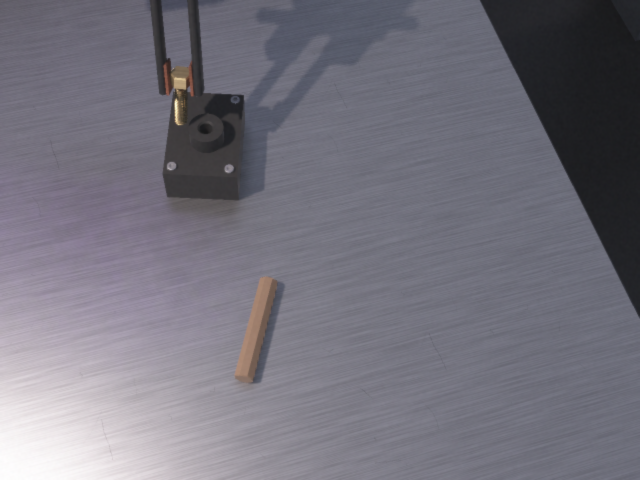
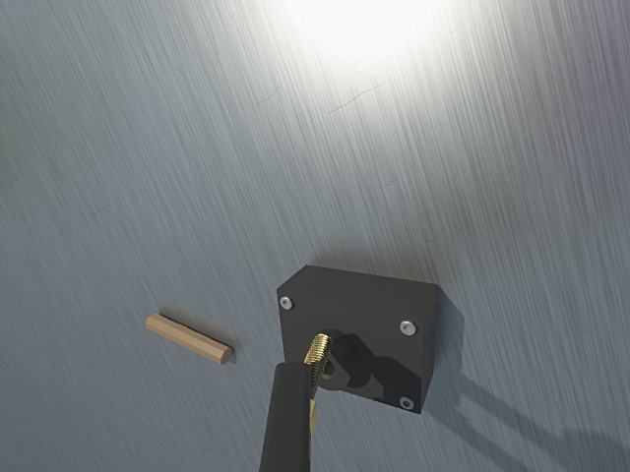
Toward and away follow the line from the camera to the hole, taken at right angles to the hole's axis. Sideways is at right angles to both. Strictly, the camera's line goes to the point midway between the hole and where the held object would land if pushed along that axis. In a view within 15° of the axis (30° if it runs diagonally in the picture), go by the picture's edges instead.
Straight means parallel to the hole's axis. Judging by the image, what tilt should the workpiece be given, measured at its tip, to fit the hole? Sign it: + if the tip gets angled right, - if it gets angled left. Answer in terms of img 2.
11°

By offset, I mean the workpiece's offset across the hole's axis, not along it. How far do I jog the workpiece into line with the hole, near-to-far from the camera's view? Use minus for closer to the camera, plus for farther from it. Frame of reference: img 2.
+14.4 mm

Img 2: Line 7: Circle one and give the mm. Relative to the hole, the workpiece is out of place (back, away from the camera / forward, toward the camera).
Forward, toward the camera, 14.4 mm
